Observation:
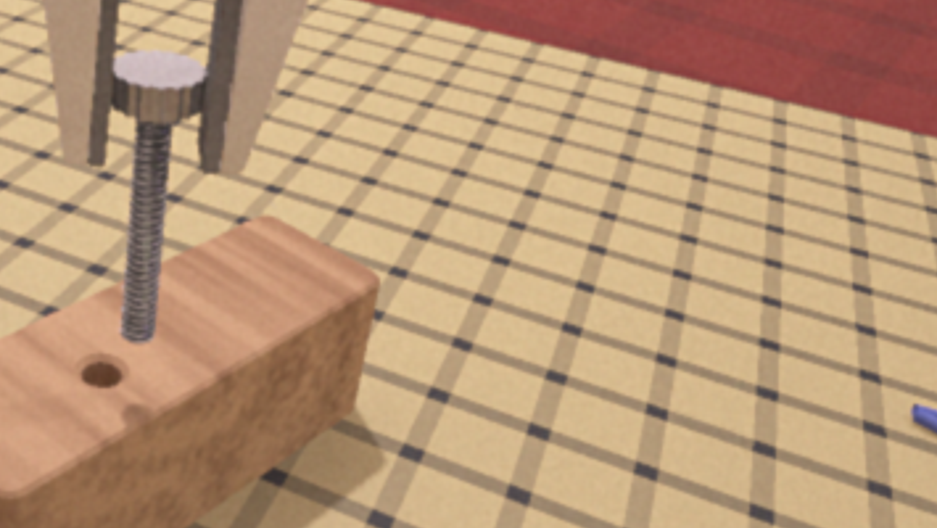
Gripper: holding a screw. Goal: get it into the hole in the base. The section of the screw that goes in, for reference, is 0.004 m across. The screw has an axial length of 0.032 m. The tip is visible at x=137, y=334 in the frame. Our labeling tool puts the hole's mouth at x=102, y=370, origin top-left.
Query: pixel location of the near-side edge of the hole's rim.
x=100, y=383

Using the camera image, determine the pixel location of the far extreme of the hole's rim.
x=103, y=357

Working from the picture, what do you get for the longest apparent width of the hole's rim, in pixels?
41 px

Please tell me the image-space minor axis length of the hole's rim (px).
26 px

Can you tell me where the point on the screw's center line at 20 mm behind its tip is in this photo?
x=150, y=175

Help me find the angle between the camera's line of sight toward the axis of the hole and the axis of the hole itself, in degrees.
52°

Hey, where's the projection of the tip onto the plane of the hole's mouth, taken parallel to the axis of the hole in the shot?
x=132, y=390

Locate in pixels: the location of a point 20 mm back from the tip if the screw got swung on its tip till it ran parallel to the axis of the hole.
x=152, y=176

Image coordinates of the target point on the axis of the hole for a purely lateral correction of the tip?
x=106, y=315

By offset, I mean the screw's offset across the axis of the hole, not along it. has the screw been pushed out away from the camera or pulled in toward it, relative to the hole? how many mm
pulled in toward the camera, 3 mm

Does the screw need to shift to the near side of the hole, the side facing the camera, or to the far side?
far

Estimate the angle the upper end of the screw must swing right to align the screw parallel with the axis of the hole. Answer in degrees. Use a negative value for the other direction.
1

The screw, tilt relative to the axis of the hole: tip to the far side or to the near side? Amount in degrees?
Near side, 1°

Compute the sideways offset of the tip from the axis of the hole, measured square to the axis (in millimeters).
5 mm

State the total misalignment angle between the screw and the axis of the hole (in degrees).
1°
